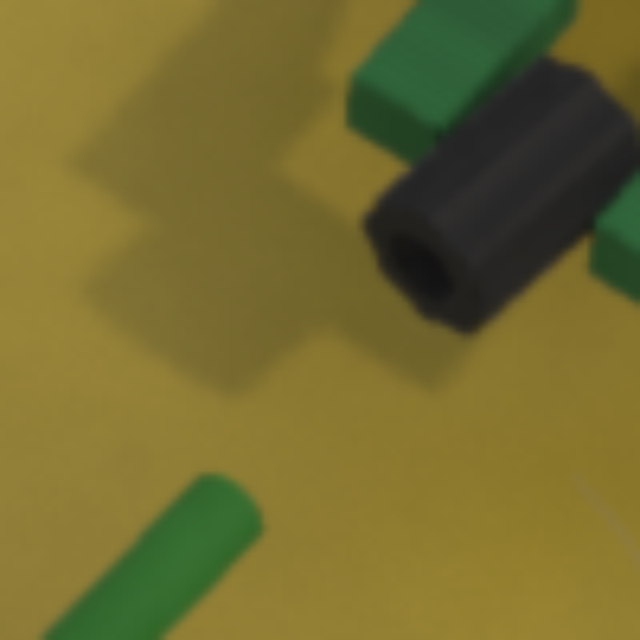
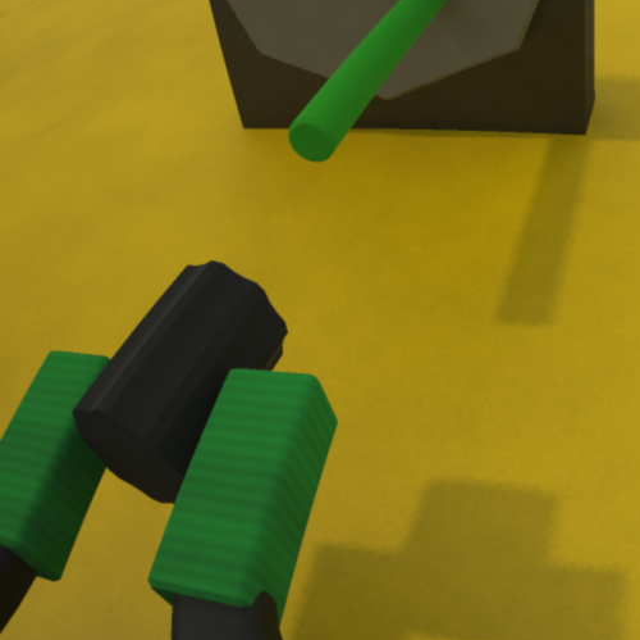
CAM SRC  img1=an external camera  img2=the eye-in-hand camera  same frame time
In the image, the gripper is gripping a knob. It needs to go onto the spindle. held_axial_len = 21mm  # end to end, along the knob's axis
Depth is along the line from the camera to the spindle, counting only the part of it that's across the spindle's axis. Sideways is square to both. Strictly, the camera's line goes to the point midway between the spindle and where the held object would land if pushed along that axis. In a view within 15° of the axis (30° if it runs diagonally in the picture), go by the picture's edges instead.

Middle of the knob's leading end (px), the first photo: (422, 268)
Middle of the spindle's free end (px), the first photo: (233, 501)
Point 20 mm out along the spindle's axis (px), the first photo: (383, 345)
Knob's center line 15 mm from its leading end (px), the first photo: (543, 163)
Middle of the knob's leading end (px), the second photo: (234, 310)
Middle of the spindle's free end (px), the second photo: (309, 142)
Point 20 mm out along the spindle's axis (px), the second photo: (242, 237)
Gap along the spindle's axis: 29.6 mm
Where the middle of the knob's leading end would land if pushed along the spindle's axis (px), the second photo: (332, 156)
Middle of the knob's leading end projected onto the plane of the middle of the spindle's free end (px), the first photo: (203, 496)
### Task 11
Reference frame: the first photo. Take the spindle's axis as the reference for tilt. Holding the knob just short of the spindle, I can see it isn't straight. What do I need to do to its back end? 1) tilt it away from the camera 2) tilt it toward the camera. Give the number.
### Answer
1
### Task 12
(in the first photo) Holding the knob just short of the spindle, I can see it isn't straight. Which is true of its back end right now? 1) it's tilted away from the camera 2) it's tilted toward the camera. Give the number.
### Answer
2
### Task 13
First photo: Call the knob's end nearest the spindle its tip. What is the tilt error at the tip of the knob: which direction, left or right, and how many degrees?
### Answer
Left, 4°
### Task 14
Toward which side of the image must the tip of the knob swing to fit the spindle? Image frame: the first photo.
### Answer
Right
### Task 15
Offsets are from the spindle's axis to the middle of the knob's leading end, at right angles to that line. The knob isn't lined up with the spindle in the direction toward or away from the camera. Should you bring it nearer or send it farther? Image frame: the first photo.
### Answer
Nearer
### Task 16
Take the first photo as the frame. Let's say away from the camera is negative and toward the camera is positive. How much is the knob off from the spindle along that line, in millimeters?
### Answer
-3.1 mm
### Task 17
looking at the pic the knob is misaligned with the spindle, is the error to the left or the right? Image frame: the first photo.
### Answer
to the left
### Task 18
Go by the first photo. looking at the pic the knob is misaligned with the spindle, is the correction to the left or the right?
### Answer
to the right
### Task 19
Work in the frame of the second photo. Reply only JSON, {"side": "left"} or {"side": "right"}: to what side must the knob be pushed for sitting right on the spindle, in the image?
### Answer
{"side": "left"}
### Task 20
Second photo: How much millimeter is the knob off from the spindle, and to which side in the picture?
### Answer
3.7 mm to the right
